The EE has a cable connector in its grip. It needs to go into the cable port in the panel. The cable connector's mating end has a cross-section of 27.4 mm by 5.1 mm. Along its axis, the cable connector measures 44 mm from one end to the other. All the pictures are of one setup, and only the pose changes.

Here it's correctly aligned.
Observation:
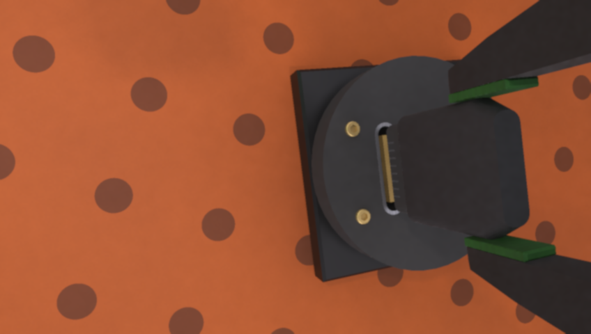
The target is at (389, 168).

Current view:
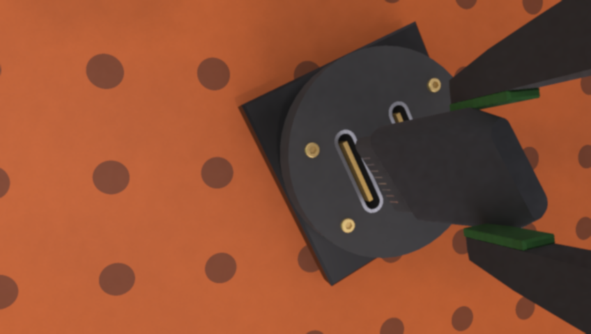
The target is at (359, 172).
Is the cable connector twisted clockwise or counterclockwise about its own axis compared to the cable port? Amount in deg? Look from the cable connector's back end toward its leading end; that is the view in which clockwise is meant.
counterclockwise, 9.5°

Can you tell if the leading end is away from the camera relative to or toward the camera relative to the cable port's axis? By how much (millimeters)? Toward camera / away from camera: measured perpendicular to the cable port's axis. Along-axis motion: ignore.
away, 2 mm

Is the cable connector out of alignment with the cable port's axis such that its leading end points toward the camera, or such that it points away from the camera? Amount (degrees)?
toward, 10.3°

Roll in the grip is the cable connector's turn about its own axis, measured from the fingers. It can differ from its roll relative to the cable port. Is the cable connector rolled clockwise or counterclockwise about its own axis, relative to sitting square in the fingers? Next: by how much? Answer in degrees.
counterclockwise, 30.0°

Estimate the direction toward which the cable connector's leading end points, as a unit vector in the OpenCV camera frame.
[-0.45, 0.04, 0.89]

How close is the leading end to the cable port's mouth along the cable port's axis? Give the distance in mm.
10 mm

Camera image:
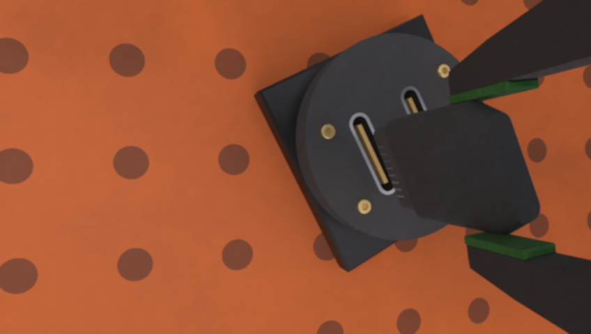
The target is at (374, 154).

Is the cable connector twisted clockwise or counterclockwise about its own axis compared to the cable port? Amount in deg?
clockwise, 2.9°

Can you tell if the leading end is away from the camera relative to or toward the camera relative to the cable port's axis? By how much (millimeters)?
away, 1 mm

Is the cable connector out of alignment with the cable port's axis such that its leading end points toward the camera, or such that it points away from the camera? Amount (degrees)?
toward, 2.5°

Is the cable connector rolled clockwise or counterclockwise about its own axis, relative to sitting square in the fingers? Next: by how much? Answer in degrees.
counterclockwise, 17.0°

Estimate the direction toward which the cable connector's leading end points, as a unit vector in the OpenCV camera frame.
[-0.31, 0.00, 0.95]

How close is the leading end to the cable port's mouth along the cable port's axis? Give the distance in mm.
11 mm

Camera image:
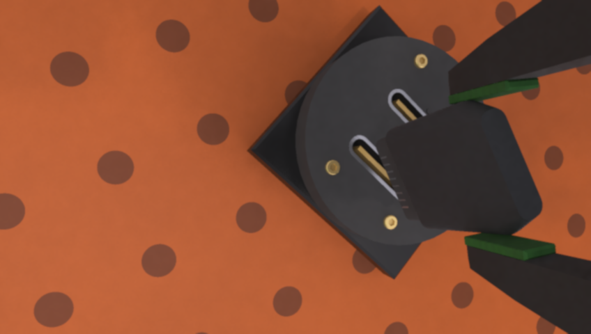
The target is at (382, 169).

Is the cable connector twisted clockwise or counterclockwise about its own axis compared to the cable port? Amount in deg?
clockwise, 25.4°

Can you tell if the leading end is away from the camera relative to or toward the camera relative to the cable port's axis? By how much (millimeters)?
0 mm

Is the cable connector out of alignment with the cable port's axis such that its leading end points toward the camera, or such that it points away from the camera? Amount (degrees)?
toward, 0.3°

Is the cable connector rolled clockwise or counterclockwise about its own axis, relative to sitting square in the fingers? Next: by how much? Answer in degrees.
counterclockwise, 15.7°

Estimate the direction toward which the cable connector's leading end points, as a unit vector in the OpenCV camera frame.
[-0.28, 0.10, 0.96]

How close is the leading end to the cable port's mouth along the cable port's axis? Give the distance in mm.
10 mm

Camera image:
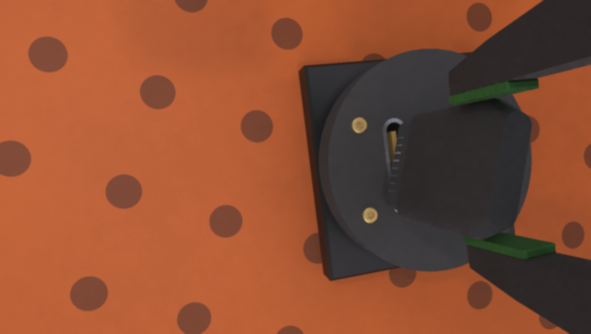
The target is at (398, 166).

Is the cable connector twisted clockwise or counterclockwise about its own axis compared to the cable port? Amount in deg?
clockwise, 17.5°

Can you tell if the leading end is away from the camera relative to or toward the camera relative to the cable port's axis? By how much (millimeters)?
0 mm

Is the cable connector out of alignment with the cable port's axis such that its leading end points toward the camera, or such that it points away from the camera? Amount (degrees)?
toward, 3.2°

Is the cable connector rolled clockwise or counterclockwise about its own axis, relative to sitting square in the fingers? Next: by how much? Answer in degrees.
clockwise, 17.4°

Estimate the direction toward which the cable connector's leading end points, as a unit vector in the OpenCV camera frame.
[-0.25, -0.03, 0.97]

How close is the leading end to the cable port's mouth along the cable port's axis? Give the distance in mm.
1 mm

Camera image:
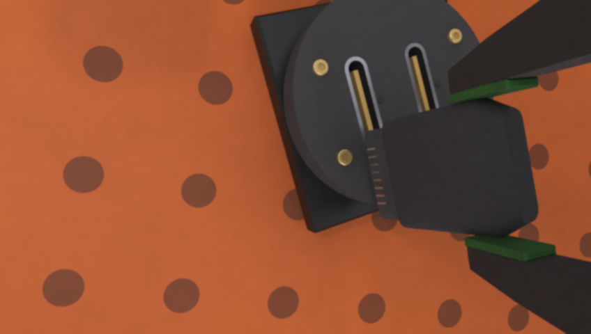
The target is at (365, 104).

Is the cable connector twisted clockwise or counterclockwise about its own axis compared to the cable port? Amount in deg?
clockwise, 4.4°

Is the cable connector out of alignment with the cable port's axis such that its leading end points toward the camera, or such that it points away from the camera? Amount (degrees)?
toward, 13.3°

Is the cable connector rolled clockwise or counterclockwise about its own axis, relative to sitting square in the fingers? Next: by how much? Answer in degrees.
counterclockwise, 4.3°

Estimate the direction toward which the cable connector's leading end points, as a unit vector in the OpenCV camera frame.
[-0.48, 0.06, 0.87]

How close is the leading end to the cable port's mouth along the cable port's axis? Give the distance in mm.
2 mm

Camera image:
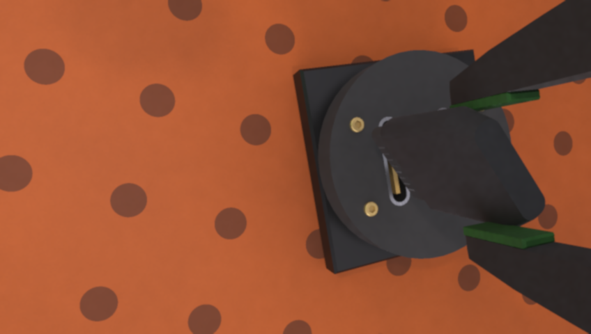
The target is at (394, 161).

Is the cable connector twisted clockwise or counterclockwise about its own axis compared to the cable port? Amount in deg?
counterclockwise, 28.6°

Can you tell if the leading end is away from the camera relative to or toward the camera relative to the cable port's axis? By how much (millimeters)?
toward, 3 mm

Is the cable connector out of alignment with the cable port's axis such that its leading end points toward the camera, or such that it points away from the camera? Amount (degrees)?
away, 0.9°

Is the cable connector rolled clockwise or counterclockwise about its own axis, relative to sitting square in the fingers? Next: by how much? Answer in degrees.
counterclockwise, 31.4°

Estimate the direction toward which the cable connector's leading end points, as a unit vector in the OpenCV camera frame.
[-0.26, -0.05, 0.97]

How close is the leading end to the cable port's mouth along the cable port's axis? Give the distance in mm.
8 mm

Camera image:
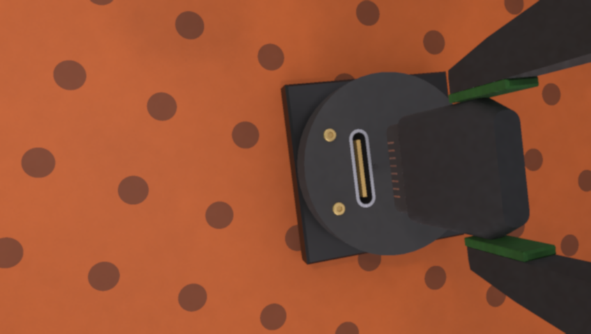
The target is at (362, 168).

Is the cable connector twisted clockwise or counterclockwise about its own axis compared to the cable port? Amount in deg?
0.0°

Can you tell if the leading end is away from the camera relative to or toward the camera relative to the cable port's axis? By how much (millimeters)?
0 mm

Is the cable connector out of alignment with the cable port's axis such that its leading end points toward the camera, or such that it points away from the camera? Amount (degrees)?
toward, 2.8°

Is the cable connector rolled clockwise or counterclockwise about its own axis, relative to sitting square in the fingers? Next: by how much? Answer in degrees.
0.0°

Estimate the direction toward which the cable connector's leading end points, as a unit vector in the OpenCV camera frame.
[-0.27, 0.00, 0.96]

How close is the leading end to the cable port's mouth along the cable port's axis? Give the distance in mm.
28 mm
